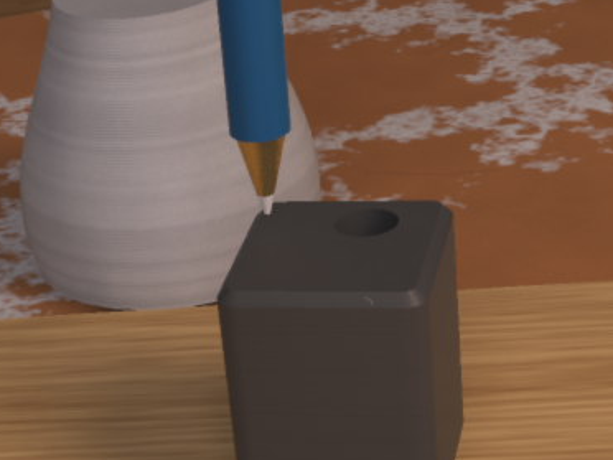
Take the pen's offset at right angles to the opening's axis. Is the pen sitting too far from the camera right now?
Yes
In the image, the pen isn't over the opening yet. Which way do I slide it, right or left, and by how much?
Right, 17.1 mm
